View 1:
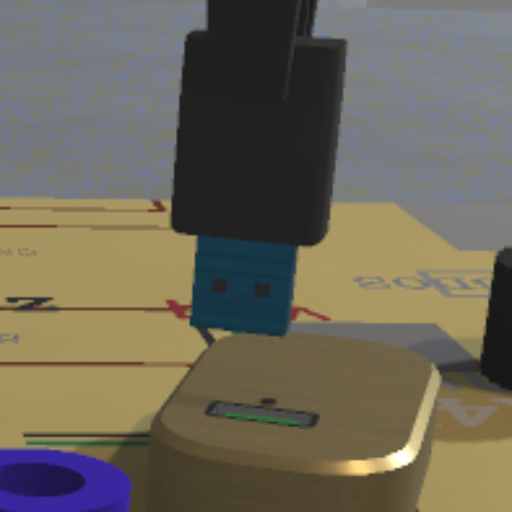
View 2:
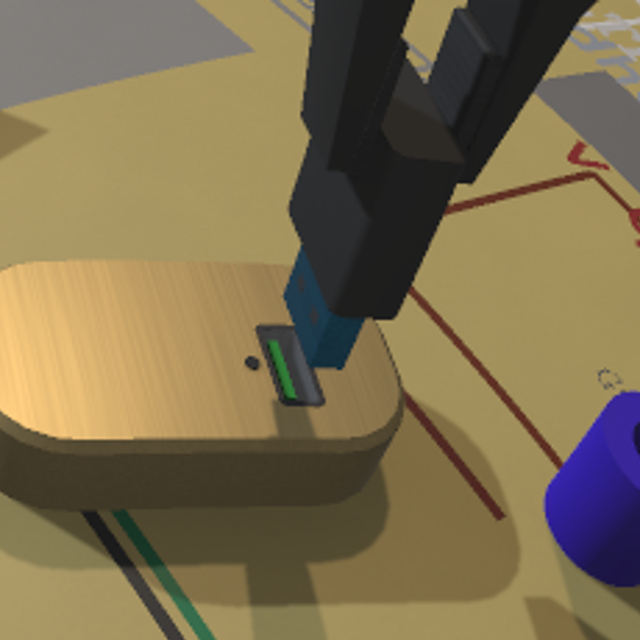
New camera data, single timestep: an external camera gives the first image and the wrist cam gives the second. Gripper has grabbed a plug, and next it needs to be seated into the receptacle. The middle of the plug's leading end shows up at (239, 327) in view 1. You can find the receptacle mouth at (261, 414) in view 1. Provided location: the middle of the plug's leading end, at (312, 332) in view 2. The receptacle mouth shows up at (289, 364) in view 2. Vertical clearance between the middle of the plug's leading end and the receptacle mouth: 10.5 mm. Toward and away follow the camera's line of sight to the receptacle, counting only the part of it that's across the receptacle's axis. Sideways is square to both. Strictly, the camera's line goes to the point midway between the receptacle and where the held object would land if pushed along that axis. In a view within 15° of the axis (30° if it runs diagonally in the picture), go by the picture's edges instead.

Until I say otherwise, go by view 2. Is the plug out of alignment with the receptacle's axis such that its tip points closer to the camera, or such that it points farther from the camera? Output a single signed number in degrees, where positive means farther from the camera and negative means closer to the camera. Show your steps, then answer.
If it were straight, the plug would be seen about 47° from end-on
It's seen about 47° from end-on
Its back end leans 47 - 47 = 0°
So: 0
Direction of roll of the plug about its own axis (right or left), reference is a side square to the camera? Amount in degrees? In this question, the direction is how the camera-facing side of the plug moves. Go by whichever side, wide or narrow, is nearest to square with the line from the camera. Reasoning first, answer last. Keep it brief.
Across its tip, its midline runs from (295, 332) to (329, 333)
Square to the camera, that would run from (294, 324) to (329, 340)
So it's rolled about 32° right
So: right, 32°
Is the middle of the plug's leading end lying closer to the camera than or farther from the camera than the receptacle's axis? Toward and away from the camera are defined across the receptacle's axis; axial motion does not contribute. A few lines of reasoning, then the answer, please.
View 2: tip at (312, 332), receptacle at (289, 364)
View 1: tip at (239, 327), receptacle at (261, 414)
Let g be the gap along the axis, d the offset away from view 2's camera, and s the offset to the right in view 2
s ≈ 1.1 mm
In view 2 it looks 4.7 mm out along the axis: 0.72 g + 0.7 d = 4.7
In view 1 it looks 10.6 mm out along the axis: 0.95 g - 0.19 d - 0.24 s = 10.6
Solving: g = 10.6 mm, d = -4.2 mm
So: closer
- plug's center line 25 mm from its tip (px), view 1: (258, 127)
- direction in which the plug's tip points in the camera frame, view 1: [-0.03, 0.92, 0.39]
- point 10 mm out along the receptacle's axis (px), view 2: (310, 311)
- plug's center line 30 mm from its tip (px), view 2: (386, 141)
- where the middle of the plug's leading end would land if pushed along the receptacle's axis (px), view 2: (289, 388)
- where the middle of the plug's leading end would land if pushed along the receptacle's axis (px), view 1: (232, 407)
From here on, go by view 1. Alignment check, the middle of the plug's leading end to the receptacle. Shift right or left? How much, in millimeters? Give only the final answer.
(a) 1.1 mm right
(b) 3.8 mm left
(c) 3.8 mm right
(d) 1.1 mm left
c
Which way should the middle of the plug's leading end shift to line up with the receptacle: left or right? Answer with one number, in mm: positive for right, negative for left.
3.8
